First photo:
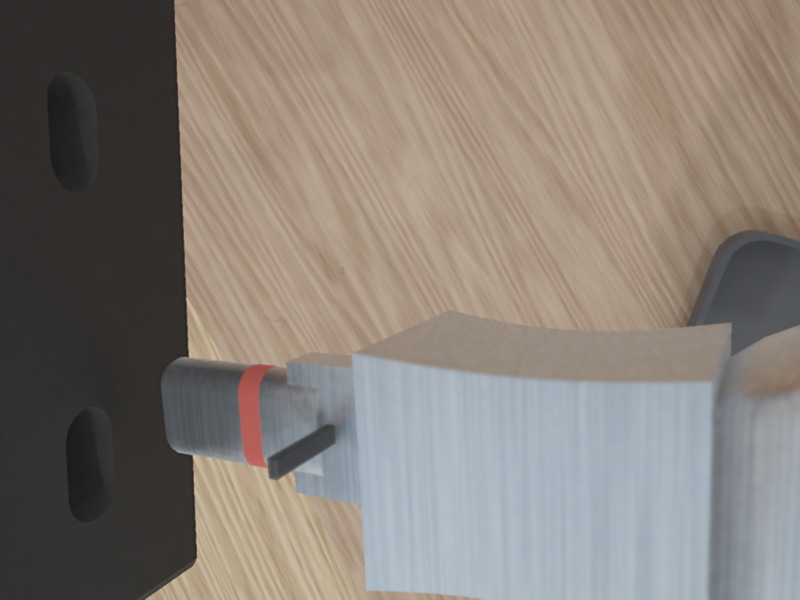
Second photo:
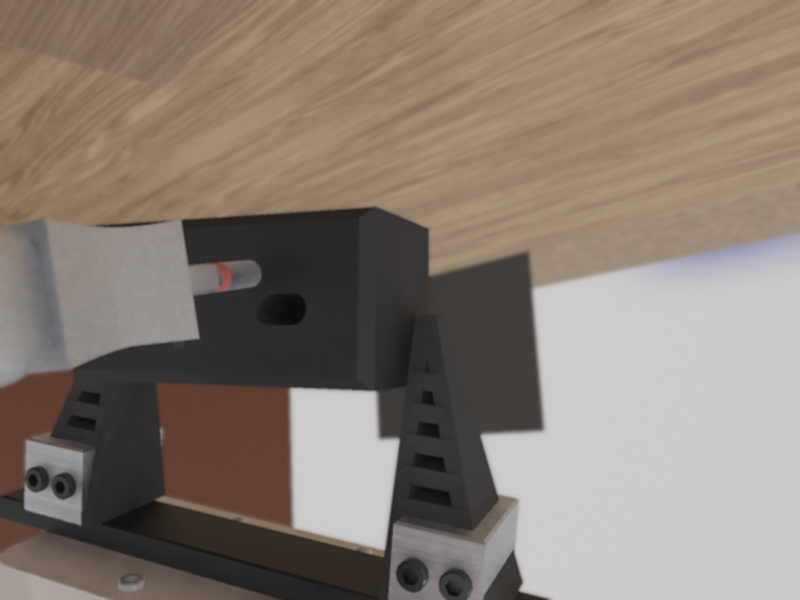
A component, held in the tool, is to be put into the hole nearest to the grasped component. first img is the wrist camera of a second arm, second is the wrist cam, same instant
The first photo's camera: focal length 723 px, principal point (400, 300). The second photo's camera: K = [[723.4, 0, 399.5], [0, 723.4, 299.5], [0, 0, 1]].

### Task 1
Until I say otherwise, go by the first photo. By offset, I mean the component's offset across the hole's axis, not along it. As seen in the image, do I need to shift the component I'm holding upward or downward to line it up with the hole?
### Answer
downward
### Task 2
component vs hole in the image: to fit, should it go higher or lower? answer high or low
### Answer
low
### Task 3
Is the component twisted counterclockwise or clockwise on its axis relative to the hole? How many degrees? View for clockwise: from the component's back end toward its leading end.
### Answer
6 deg counterclockwise
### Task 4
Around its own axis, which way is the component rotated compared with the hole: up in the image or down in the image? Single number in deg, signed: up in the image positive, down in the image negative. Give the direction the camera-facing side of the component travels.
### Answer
-6
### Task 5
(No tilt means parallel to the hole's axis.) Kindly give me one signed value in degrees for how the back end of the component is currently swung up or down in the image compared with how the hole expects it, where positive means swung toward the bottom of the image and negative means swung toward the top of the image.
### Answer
+4°
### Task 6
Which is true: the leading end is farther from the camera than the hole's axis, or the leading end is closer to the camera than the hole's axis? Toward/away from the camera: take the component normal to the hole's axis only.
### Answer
farther
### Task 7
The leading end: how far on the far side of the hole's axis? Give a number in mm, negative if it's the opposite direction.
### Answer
+4.0
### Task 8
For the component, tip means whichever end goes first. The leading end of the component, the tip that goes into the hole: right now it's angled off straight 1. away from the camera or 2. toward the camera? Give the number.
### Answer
1
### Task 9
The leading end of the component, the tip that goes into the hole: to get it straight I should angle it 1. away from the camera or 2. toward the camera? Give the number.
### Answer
2
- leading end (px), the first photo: (180, 404)
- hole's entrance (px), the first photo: (91, 464)
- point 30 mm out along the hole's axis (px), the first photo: (404, 494)
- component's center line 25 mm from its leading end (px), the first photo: (416, 437)
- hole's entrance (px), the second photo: (280, 308)
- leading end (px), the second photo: (239, 275)
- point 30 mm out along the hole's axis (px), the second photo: (162, 299)
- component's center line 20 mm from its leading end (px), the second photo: (161, 284)
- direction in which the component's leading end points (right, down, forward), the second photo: [0.36, -0.10, 0.93]
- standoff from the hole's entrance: 5.8 mm
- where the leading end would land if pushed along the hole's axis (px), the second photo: (258, 277)
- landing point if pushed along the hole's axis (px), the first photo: (130, 401)
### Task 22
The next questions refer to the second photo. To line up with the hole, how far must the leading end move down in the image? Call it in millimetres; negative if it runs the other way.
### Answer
+5.0
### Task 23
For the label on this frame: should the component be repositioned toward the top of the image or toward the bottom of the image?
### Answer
Bottom
